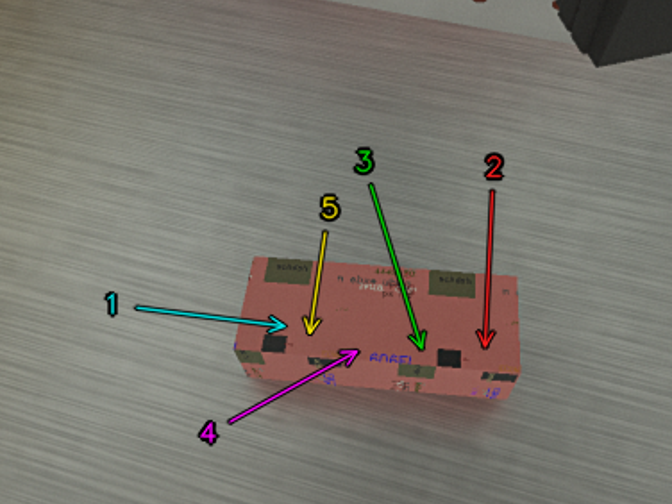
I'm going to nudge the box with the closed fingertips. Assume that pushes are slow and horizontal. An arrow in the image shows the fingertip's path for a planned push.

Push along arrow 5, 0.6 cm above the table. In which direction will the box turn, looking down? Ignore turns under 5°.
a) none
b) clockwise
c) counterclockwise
c
